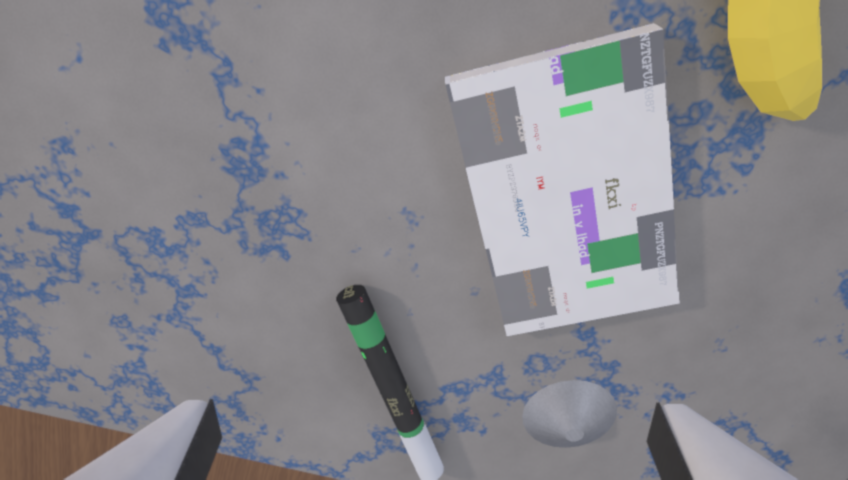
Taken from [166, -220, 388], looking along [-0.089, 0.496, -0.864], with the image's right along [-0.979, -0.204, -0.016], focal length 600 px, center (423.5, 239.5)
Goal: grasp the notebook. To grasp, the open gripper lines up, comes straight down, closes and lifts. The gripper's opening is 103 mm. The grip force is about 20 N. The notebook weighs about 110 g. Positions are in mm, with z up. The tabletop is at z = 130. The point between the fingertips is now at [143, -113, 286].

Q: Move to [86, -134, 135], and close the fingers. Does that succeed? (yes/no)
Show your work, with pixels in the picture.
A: Open fingertips: [452, 148] and [683, 148]
Their height above the table: 5 mm
Way in: clear.
The fingers overlap it by 7 mm from their tips.
Width at the pads: 92 mm
Once gripped, the pads press on it about 15° from head-on.
Weight: about 110 g
Center of mass: [571, 198], 25 mm horizontally from the middle of where it's gripped
The pads can hold that.
Answer: yes
